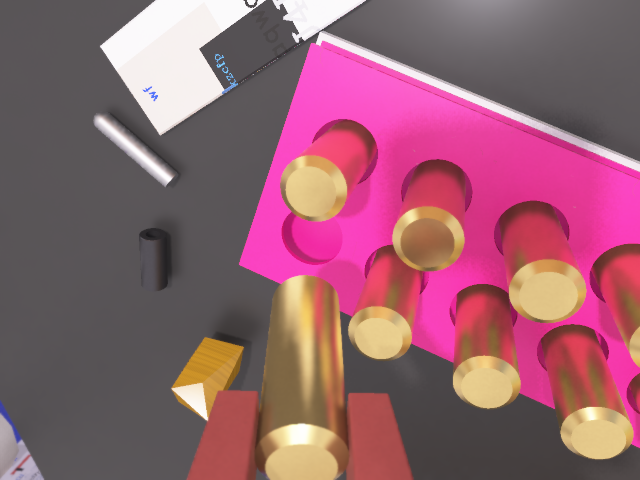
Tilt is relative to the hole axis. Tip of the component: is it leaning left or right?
Left.

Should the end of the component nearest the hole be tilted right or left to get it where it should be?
right

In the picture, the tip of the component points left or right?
left

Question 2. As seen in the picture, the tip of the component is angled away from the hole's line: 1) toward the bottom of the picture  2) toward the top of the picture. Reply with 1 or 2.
2

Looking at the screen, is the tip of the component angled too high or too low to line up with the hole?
Too high

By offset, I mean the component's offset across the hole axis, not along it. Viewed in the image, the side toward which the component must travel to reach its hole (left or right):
Left
